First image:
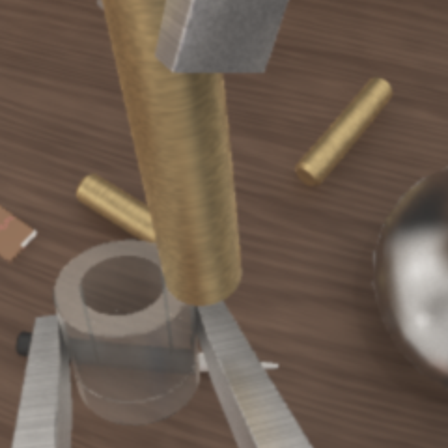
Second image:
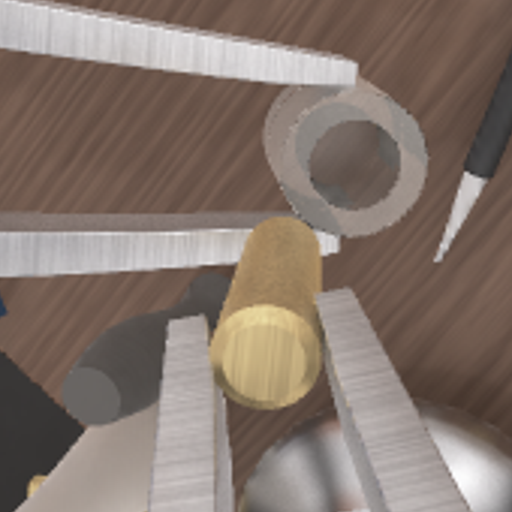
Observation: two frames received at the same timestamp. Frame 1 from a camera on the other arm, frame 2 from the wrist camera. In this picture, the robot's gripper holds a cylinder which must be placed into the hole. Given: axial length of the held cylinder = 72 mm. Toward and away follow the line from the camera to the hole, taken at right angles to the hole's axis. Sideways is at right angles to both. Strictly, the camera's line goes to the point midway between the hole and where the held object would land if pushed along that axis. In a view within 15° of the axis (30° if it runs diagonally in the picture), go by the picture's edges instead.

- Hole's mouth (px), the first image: (122, 284)
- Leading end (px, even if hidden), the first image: (203, 280)
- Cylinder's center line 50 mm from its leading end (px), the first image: (171, 77)
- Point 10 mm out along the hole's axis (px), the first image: (116, 251)
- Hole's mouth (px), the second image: (355, 165)
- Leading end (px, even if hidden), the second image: (282, 251)
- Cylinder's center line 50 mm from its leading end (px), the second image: (271, 319)
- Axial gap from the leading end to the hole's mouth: 11.4 mm
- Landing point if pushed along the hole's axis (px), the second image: (276, 235)
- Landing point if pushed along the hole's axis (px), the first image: (206, 318)
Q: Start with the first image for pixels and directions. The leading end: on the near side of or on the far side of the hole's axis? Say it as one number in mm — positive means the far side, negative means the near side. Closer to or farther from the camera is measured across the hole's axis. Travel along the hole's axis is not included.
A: -13.6
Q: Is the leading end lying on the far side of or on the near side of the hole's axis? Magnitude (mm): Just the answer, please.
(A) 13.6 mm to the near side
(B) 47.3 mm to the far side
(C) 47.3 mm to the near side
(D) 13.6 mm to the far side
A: A
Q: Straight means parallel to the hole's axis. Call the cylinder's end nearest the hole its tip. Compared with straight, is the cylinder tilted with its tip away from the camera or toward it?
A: It's tilted with its tip away from the camera.
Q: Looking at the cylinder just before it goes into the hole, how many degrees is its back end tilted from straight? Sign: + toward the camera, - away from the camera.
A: +9°
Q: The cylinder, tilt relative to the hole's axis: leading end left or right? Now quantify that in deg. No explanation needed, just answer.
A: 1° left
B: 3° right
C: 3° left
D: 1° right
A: B
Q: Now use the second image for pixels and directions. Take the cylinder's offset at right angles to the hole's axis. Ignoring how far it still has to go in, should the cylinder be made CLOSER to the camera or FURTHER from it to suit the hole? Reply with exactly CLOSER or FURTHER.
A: CLOSER
